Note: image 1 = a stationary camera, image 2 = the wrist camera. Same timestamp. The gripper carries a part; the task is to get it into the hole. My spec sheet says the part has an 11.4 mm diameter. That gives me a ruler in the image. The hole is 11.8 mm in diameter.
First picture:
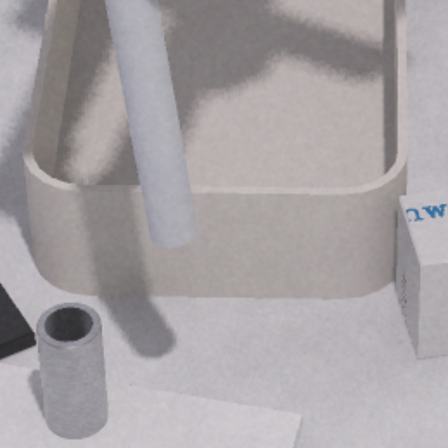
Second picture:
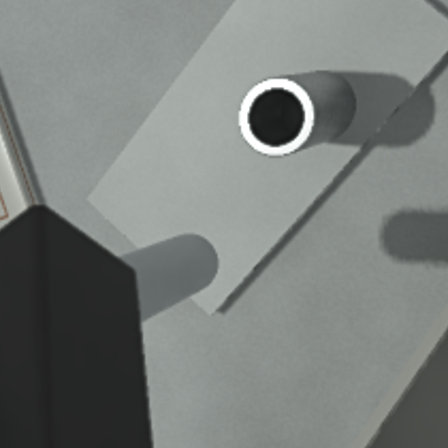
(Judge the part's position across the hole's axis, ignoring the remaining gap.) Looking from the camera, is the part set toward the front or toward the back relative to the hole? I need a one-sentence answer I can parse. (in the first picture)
It is set toward the back.
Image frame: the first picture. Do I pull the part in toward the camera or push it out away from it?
Pull it in toward the camera, 1 mm.
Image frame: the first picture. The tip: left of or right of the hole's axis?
right
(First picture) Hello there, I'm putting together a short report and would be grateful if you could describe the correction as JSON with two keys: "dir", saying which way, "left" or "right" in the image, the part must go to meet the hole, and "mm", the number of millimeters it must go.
{"dir": "left", "mm": 27}
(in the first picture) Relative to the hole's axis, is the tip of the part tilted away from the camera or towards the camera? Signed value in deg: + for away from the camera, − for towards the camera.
-4
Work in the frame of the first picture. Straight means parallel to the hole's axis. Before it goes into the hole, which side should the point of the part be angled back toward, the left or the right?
It should be angled back toward the left.
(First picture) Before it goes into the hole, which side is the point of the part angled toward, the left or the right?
It's angled toward the right.
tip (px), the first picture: (173,232)
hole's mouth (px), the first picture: (68,324)
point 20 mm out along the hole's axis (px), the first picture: (63,264)
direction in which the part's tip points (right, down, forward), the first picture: [0.11, 0.83, 0.55]
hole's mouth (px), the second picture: (275,117)
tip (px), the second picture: (189,263)
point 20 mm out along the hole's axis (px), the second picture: (242,125)
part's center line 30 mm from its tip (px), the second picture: (140,284)
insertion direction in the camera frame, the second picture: [0.52, -0.25, 0.81]
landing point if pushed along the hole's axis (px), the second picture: (235,240)
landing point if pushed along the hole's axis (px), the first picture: (178,311)
